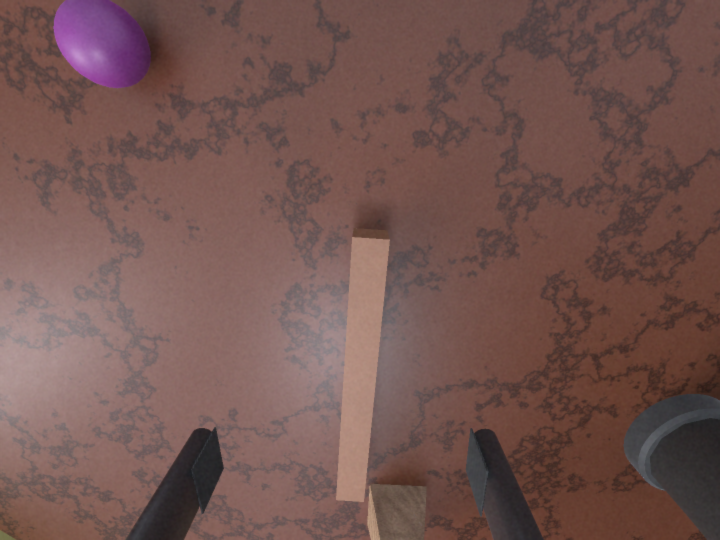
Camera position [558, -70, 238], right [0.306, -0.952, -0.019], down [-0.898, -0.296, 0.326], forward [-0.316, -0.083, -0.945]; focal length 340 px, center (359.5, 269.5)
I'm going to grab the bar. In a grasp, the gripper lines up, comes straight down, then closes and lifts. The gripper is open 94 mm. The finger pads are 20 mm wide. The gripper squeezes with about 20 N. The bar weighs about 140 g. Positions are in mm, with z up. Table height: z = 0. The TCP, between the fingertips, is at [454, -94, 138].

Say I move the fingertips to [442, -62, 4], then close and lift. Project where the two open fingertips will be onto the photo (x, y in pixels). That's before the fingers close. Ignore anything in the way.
[248, 303] and [372, 302]

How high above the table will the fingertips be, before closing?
4 mm

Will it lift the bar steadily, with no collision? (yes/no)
no
